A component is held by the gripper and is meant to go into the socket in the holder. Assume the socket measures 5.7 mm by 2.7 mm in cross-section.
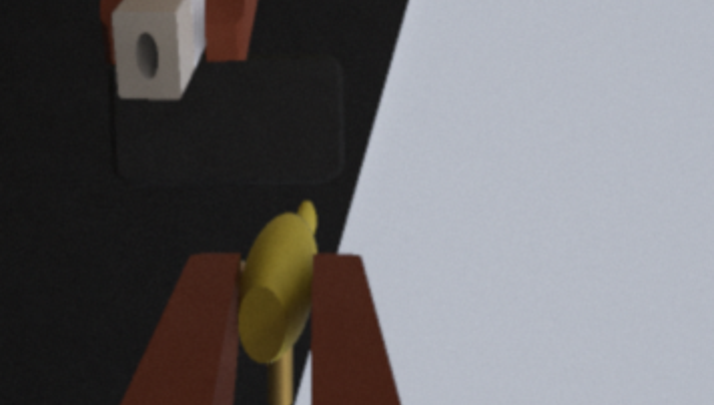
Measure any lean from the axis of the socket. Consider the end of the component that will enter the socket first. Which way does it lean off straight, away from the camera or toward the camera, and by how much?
Away from the camera, 3°
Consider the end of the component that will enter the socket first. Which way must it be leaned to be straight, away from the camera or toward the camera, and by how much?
Toward the camera, 3°
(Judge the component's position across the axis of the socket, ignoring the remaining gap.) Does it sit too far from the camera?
Yes.
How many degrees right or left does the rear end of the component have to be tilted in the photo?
7° right.
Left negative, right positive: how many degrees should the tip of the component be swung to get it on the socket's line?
-7°
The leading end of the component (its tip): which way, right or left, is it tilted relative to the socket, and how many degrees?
Right, 7°
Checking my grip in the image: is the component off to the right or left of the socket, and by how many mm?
Right, 25 mm
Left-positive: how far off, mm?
-25 mm
